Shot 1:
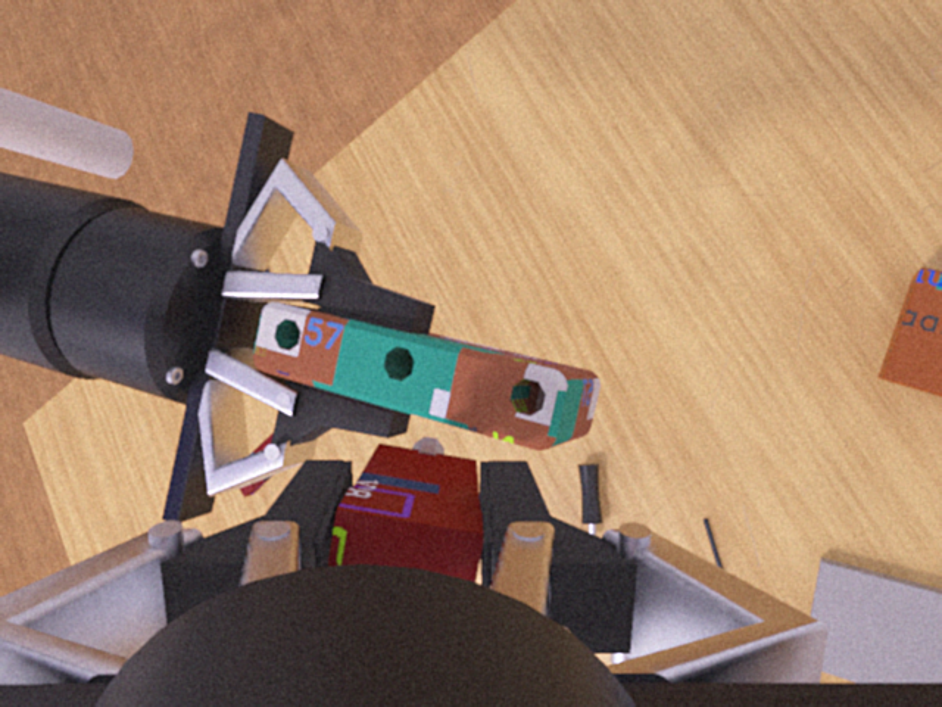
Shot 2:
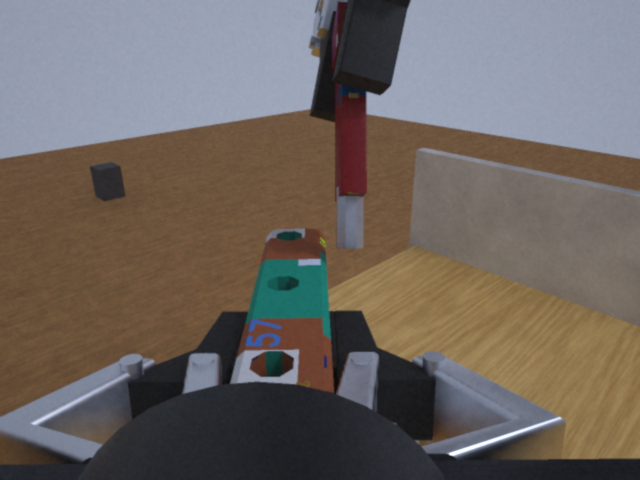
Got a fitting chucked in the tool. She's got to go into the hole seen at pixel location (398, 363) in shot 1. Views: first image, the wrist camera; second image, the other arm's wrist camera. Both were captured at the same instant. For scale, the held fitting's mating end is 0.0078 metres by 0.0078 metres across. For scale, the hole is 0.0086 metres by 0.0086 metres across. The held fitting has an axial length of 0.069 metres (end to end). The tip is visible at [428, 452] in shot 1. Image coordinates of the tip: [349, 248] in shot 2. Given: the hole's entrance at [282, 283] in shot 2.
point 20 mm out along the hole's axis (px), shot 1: [358, 362]
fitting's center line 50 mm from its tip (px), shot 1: [414, 512]
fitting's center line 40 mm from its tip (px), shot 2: [349, 116]
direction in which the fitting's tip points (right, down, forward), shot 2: [0.00, 1.00, -0.05]
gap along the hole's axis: 4 mm
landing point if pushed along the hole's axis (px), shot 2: [349, 259]
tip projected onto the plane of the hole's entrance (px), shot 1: [434, 450]
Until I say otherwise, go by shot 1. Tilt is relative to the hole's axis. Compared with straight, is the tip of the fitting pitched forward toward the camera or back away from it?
The tip is pitched back away from the camera.
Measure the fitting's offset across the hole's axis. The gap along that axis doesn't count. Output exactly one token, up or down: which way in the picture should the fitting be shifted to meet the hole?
up
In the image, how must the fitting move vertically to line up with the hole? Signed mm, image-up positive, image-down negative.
+23 mm
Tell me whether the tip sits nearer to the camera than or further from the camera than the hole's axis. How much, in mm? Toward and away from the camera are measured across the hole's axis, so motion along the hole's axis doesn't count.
nearer, 8 mm
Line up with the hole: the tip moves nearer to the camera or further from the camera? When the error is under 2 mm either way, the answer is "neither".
further
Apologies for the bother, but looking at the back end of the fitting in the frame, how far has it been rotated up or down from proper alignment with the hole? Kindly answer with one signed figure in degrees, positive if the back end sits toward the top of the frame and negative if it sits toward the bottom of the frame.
-8°
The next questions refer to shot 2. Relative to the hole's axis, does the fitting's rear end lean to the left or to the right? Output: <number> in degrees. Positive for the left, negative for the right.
-1
